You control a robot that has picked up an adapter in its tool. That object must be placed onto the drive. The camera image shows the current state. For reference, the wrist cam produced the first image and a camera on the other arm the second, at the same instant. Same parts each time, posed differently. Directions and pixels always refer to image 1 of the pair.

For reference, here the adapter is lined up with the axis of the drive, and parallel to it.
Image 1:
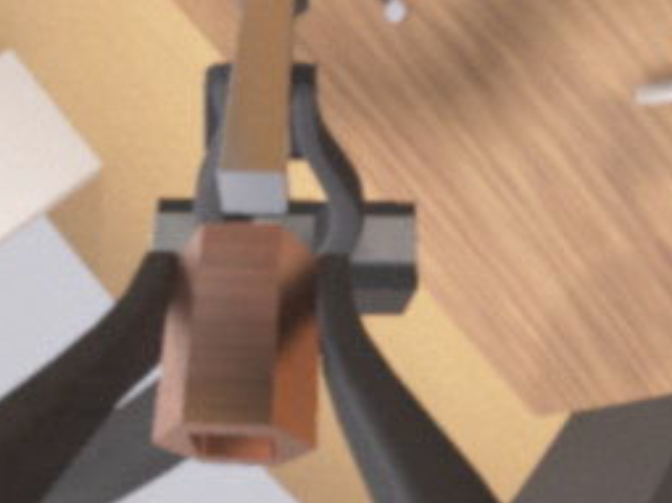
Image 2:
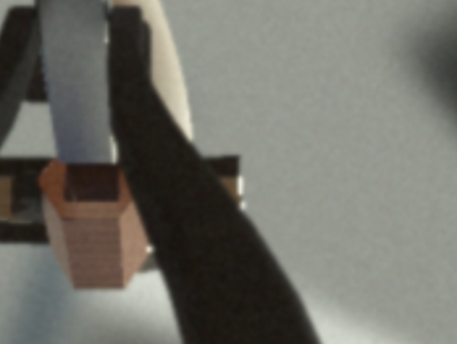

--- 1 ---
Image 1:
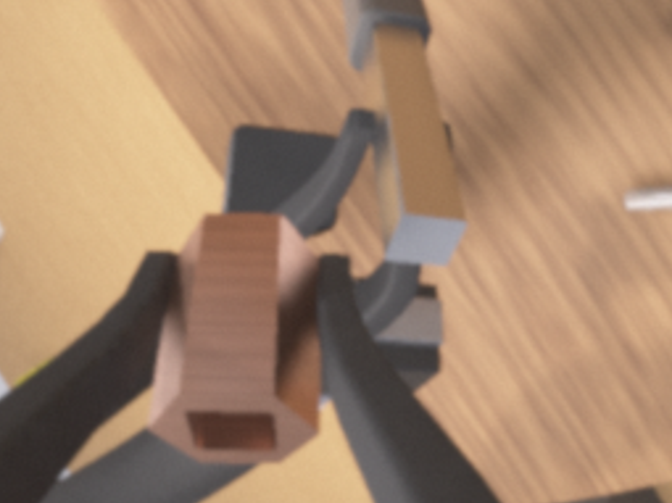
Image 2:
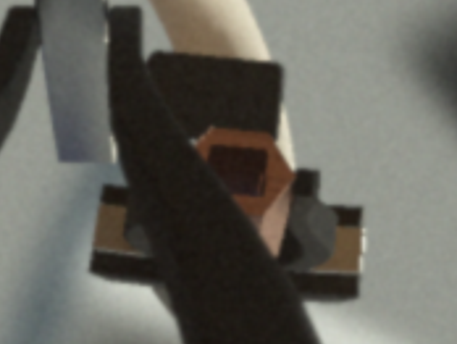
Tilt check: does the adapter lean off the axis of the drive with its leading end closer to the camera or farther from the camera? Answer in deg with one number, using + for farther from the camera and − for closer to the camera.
1
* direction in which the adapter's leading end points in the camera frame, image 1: [0.00, -0.70, 0.71]

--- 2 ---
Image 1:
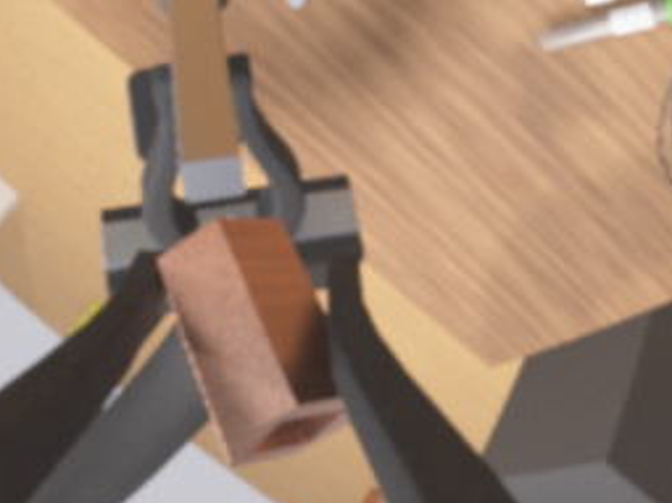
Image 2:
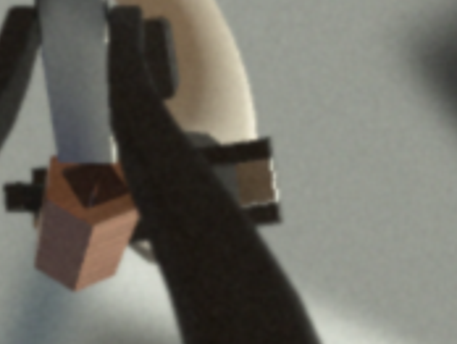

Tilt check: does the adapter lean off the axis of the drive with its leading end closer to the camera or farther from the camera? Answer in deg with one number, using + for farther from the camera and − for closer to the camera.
0
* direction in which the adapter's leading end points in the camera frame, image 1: [-0.39, -0.76, 0.52]

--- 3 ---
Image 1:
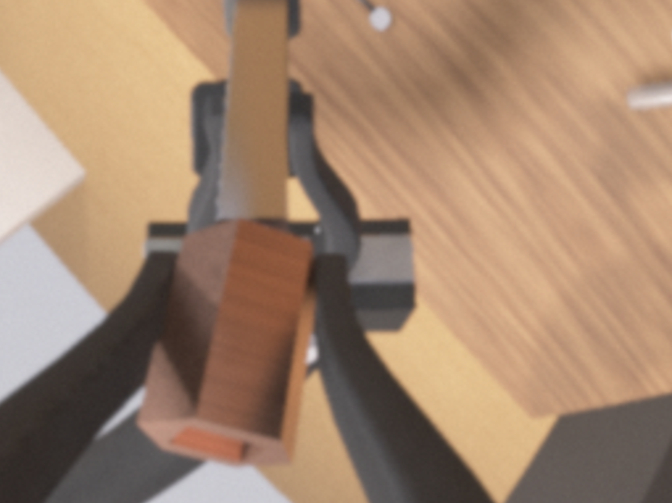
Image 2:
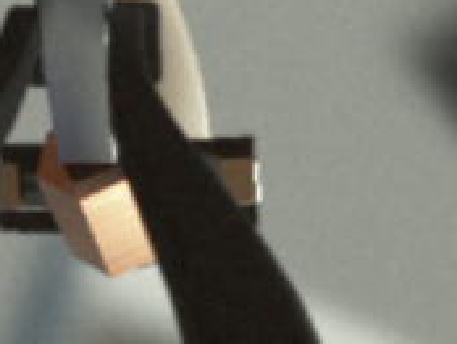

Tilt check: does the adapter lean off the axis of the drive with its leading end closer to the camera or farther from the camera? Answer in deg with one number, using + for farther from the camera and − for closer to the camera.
-1
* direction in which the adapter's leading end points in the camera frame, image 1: [0.13, -0.81, 0.58]

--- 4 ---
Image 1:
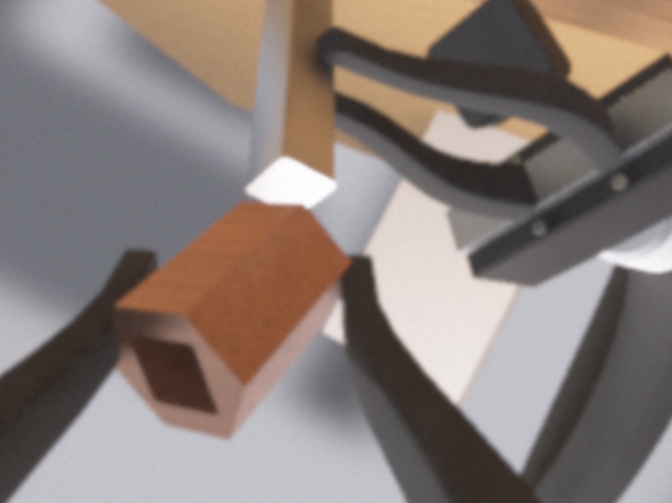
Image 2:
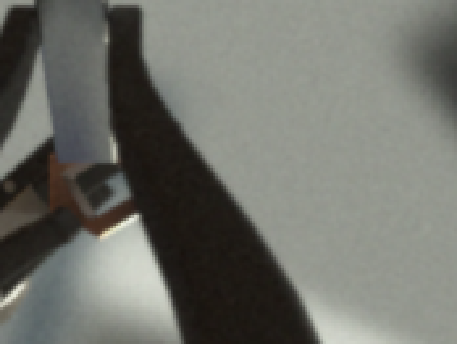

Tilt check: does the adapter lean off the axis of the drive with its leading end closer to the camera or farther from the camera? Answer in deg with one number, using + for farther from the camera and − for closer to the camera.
23
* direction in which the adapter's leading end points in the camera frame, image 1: [0.45, -0.44, 0.78]
